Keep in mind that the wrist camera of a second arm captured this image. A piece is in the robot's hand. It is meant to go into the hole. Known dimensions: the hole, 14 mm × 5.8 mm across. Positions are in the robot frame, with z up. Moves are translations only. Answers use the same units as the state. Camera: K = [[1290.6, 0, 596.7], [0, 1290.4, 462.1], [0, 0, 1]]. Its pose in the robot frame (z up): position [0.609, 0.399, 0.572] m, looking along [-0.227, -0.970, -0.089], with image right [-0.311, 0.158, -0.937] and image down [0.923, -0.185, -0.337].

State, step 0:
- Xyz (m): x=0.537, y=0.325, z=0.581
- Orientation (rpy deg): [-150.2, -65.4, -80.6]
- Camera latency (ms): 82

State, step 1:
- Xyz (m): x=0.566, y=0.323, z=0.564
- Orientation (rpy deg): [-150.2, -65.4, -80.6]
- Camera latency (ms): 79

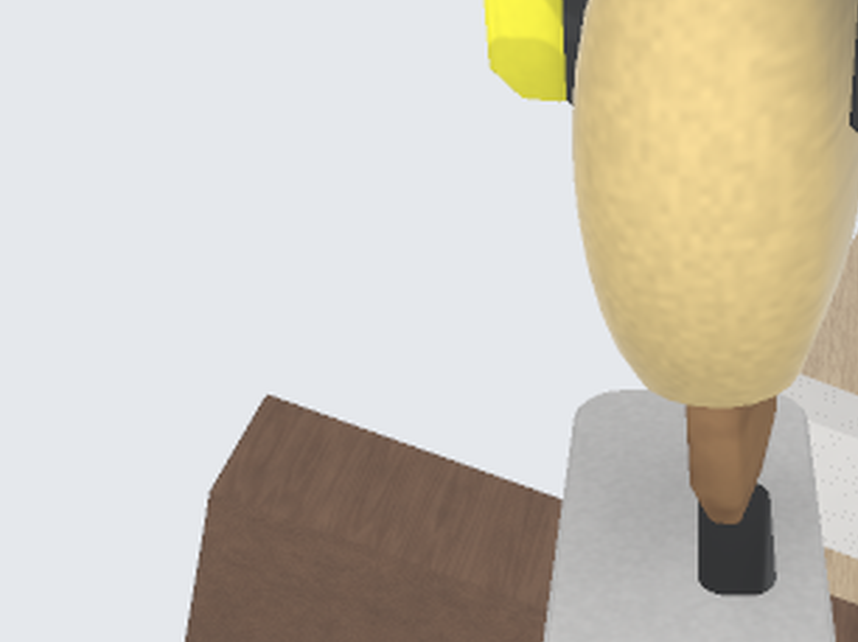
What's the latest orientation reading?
[-150.2, -65.4, -80.6]
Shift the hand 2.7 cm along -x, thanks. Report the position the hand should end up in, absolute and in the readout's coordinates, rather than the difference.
x=0.539, y=0.323, z=0.564
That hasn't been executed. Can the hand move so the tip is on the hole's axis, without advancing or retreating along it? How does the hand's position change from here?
x=0.003, y=0.002, z=0.000
